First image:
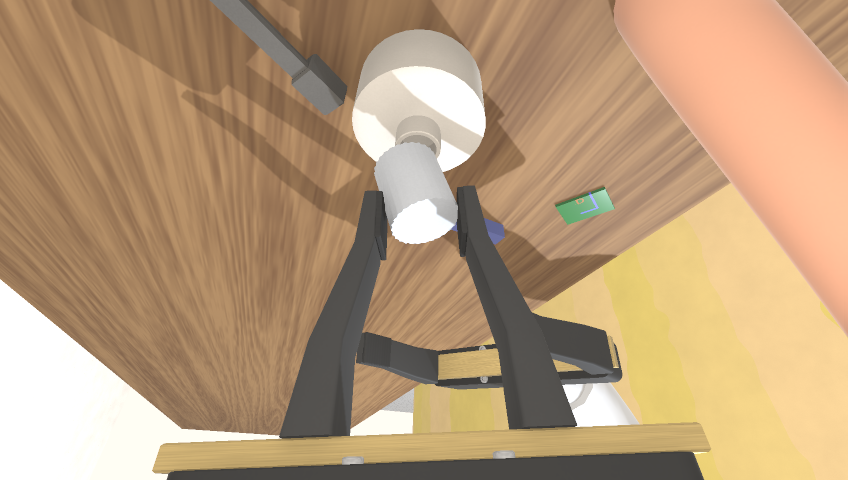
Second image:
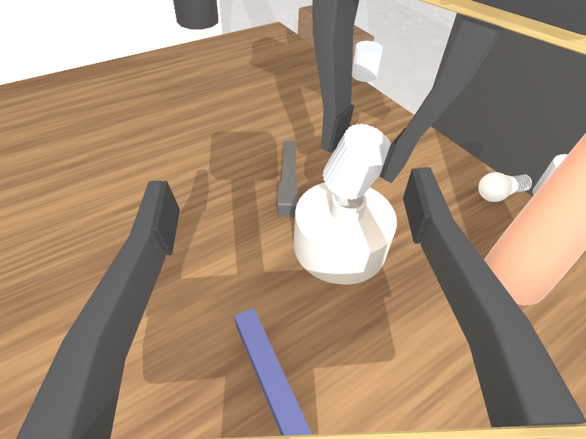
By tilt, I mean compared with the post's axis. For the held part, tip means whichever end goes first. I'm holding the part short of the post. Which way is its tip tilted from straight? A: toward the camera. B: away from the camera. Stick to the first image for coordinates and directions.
B
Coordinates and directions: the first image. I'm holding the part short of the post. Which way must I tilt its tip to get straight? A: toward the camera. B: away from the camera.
A
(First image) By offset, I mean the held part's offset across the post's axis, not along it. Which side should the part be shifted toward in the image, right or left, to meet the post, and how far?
Right, 4.6 mm
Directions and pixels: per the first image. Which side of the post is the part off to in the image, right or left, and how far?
Left, 4.6 mm
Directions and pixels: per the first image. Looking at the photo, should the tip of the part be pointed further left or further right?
It should be pointed further right.
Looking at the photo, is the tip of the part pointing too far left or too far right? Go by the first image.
It's pointing too far left.
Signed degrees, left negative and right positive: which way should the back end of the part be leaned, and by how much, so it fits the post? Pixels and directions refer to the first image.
-17.7°
